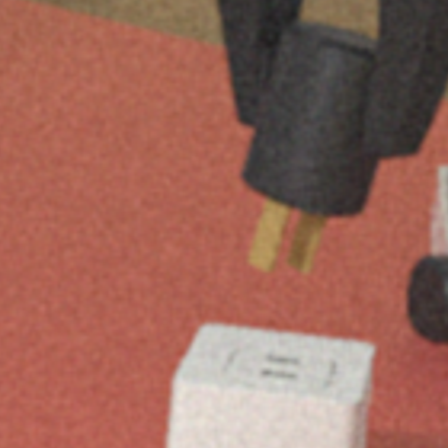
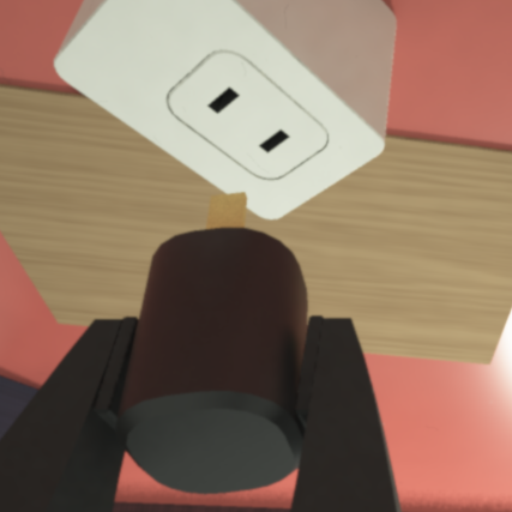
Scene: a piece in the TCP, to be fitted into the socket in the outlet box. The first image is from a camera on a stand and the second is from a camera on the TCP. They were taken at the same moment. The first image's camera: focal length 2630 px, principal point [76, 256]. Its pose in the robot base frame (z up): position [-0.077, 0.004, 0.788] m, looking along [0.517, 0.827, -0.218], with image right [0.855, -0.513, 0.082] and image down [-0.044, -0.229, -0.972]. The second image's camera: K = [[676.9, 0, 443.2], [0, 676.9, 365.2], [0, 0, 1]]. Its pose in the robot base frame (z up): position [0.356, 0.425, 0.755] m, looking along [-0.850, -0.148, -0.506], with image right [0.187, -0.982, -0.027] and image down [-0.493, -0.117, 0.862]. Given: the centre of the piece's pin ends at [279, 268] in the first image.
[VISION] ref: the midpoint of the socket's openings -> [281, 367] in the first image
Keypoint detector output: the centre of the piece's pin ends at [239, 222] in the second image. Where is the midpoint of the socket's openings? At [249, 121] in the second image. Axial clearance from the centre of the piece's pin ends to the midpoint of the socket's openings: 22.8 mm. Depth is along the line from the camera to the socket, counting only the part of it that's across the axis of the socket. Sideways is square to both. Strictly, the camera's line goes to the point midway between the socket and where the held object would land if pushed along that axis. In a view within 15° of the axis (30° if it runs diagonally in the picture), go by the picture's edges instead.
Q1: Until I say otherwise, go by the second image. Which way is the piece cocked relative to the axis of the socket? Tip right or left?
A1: left
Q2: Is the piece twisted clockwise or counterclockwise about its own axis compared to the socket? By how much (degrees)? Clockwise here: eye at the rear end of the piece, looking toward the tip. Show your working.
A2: Across its tip, its midline runs from [222, 224] to [255, 220]
Matched to the socket, that would run from [228, 231] to [249, 213]
So it's rolled about 36° clockwise
Answer: clockwise, 36 degrees
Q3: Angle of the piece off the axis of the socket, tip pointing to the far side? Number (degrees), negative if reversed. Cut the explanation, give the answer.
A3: 10
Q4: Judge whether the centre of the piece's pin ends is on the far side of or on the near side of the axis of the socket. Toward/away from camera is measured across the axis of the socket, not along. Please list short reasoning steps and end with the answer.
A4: The second image: tip at [239, 222], socket at [249, 121]
The first image: tip at [279, 268], socket at [281, 367]
Let g be the gap along the axis, d the offset away from the second image's camera, and s the offset to the right in the second image
s ≈ 2.6 mm
In the second image it looks 18.4 mm out along the axis: 0.68 g + 0.73 d - 0.01 s = 18.4
In the first image it looks 21.0 mm out along the axis: 0.97 g - 0.1 d - 0.23 s = 21.0
Solving: g = 22.7 mm, d = 4.1 mm
Answer: far side
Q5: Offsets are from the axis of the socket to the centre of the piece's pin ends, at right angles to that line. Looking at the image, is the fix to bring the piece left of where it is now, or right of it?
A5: The fix is to bring it left.
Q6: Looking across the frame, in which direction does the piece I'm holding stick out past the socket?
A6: To the right.
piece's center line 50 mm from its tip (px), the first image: [348, 46]
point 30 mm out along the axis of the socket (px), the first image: [295, 232]
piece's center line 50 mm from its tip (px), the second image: [215, 443]
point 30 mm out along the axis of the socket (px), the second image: [221, 234]
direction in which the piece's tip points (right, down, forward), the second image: [-0.12, -0.78, 0.61]
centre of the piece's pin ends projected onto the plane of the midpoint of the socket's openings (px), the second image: [258, 140]
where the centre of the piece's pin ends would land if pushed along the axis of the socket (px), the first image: [268, 370]
